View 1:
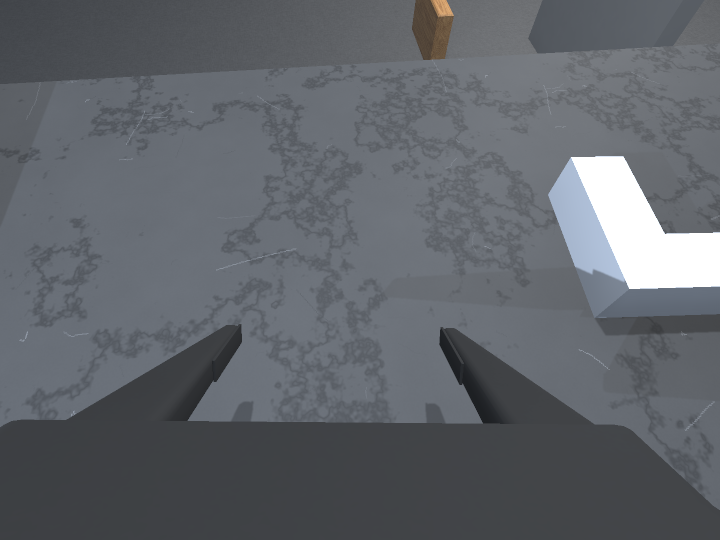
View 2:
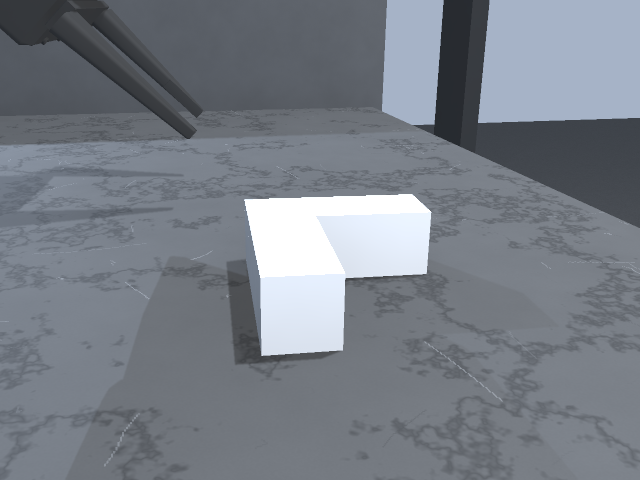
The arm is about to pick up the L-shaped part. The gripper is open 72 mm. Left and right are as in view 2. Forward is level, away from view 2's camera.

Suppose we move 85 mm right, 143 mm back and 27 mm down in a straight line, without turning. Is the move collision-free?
No
